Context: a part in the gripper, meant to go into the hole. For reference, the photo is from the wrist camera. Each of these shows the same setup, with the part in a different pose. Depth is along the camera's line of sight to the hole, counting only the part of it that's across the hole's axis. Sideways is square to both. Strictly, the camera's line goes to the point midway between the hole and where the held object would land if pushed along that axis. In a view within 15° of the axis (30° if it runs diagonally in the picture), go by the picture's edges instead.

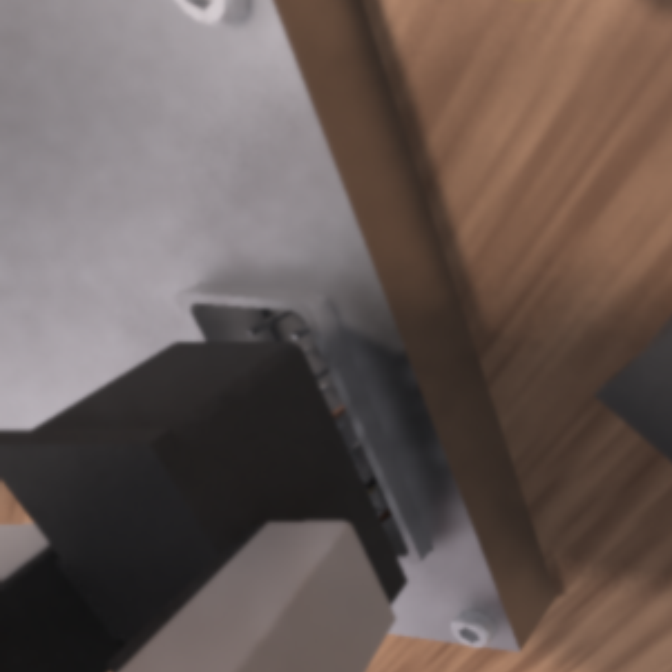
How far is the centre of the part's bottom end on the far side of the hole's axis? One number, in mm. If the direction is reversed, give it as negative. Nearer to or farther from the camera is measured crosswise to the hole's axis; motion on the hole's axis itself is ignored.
-0.9
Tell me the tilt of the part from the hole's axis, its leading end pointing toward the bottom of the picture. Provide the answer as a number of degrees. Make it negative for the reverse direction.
-5
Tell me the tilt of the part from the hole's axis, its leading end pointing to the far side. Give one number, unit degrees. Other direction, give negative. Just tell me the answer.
7
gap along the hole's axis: 3.9 mm

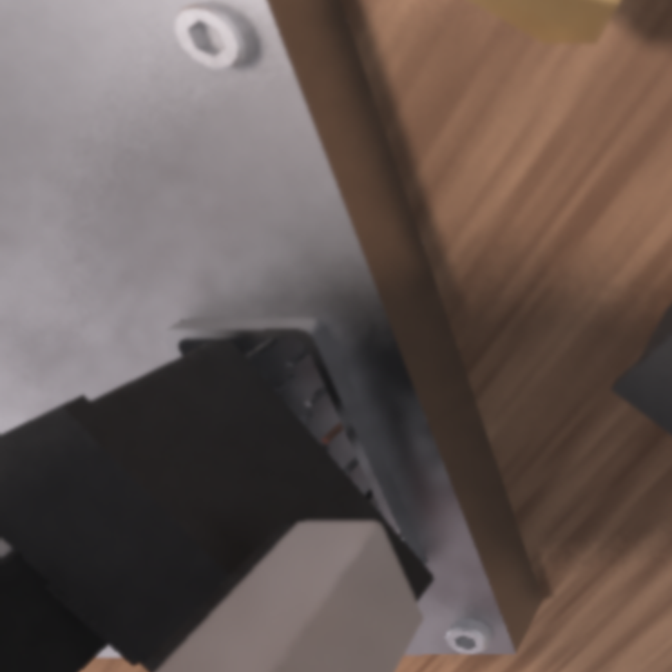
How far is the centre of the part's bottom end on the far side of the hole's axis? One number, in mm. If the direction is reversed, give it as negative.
-2.5
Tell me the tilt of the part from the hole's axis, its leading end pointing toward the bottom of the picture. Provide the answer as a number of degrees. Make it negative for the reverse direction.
5
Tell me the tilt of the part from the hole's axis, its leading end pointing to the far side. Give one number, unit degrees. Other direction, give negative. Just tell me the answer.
8
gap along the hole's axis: 4.7 mm

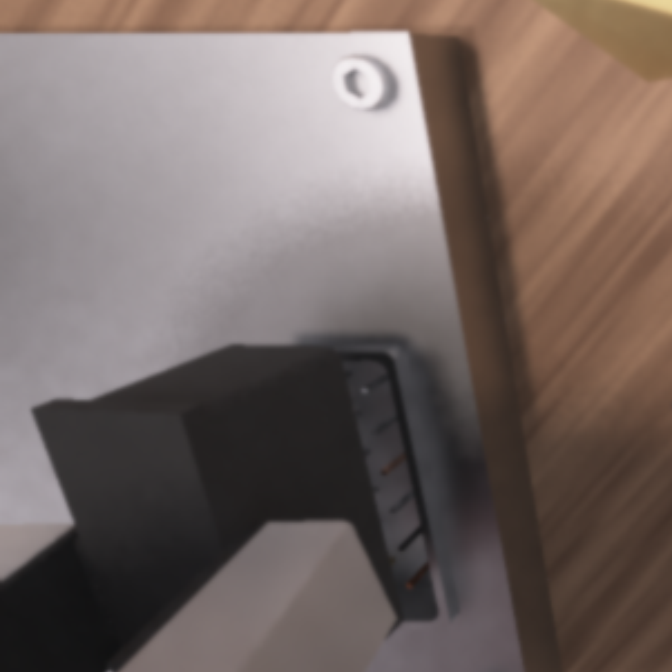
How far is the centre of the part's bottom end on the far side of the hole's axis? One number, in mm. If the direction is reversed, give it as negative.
-3.3
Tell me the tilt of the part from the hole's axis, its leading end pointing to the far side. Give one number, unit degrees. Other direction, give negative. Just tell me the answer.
-4
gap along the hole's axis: 5.5 mm

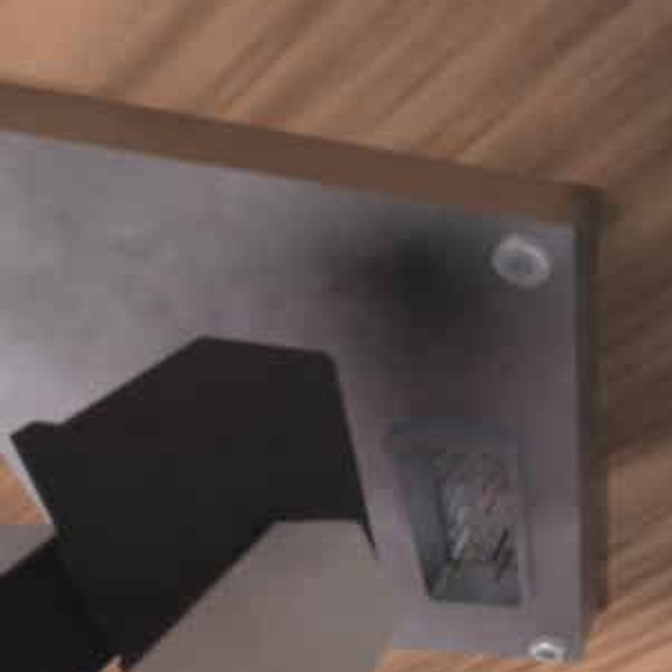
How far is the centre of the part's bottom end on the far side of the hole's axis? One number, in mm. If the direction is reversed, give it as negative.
-16.9
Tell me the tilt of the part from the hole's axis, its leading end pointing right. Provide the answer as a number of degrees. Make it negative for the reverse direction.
6
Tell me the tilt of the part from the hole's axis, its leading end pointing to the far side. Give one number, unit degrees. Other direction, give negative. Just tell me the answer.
5
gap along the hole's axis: 10.0 mm

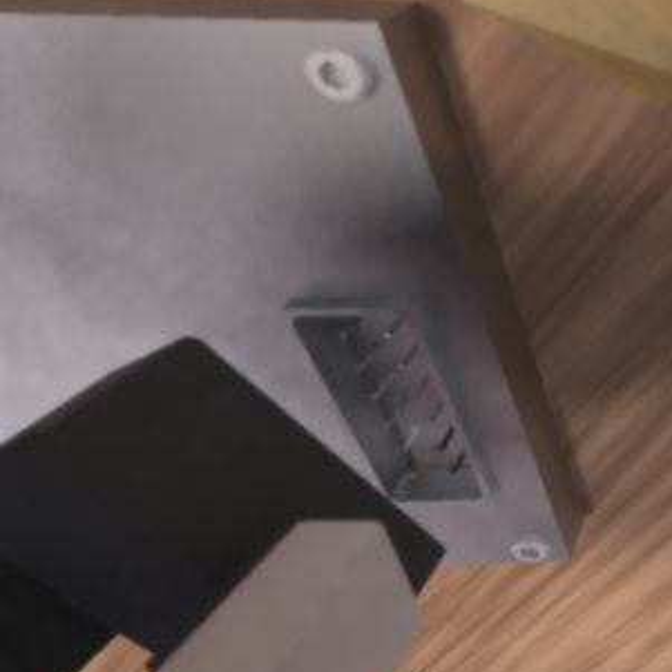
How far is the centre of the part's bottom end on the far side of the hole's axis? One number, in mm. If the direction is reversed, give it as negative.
-9.1
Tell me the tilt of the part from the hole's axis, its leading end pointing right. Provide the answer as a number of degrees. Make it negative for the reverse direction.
6
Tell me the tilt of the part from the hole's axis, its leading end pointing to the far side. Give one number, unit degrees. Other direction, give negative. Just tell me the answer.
0
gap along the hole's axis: 19.3 mm

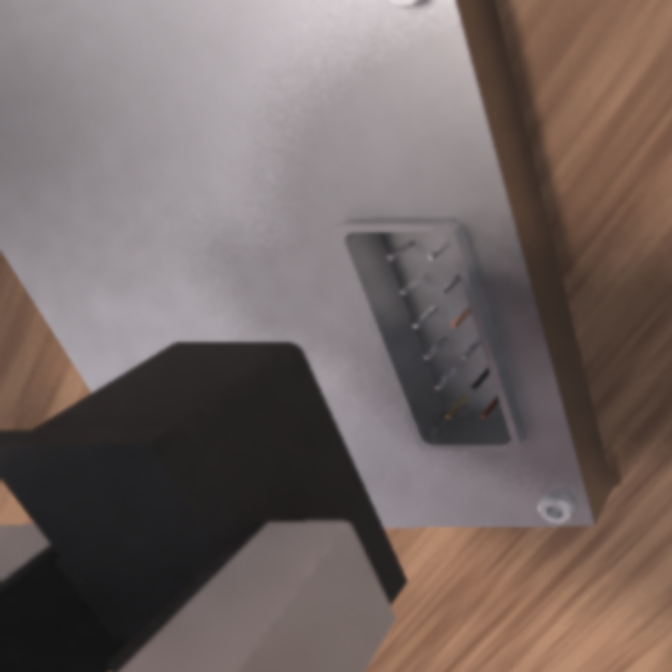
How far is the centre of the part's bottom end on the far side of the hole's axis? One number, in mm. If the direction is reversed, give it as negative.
0.0
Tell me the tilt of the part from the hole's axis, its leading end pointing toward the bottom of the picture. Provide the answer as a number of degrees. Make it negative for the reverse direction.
0
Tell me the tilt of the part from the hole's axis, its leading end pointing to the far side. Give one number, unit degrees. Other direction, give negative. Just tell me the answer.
0
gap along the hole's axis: 28.0 mm

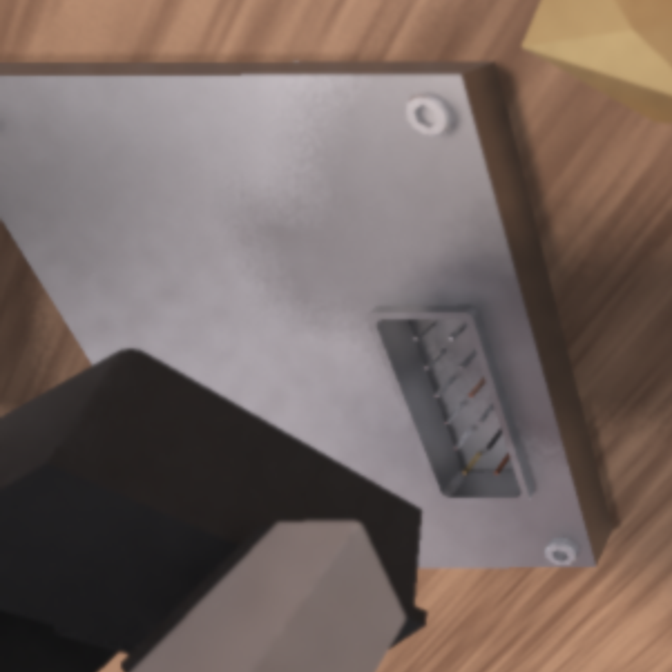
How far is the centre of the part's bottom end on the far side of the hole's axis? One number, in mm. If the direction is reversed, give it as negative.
-14.0
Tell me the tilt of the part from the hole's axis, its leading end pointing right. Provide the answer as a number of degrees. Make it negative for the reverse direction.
-22
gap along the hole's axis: 35.8 mm
